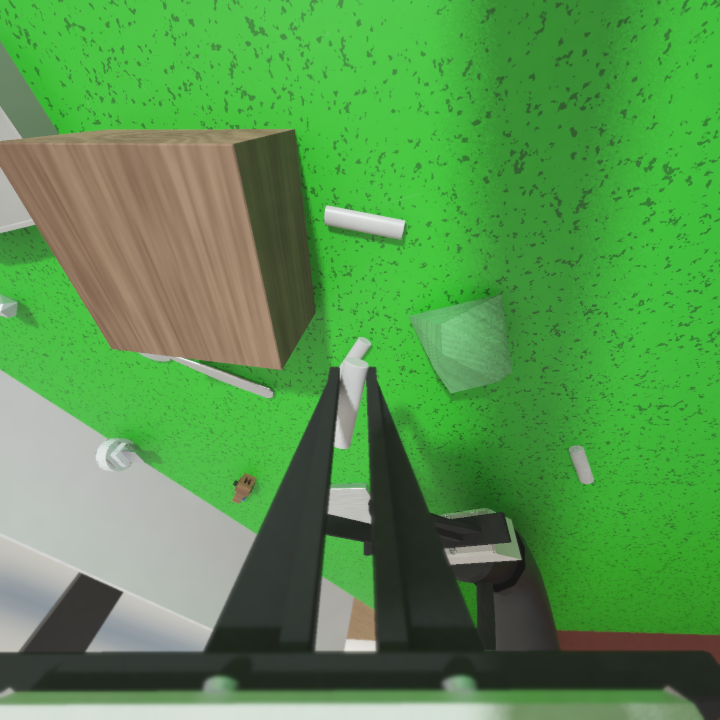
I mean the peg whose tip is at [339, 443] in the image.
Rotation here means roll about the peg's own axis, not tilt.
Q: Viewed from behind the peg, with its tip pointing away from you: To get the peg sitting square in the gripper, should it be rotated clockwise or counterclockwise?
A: counterclockwise

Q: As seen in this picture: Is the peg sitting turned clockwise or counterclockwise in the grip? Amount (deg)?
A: clockwise, 16 deg
